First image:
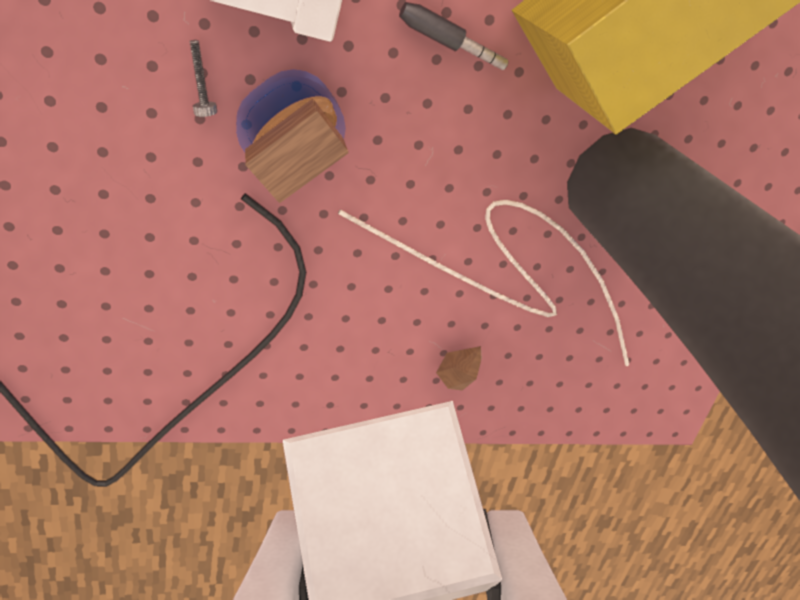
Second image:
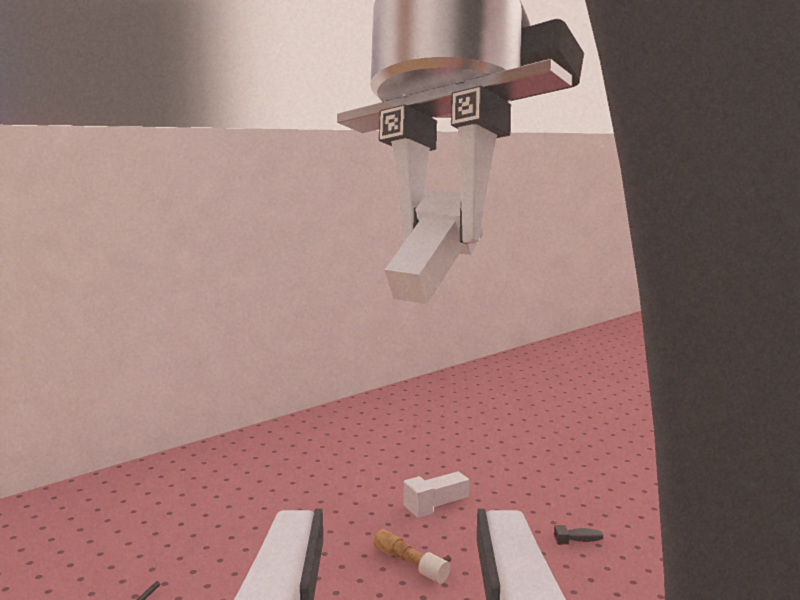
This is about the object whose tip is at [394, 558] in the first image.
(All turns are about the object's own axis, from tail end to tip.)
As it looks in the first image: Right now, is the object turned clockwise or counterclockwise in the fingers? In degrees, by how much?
counterclockwise, 13°

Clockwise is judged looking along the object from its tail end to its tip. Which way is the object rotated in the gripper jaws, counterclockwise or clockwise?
counterclockwise

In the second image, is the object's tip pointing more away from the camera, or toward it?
toward
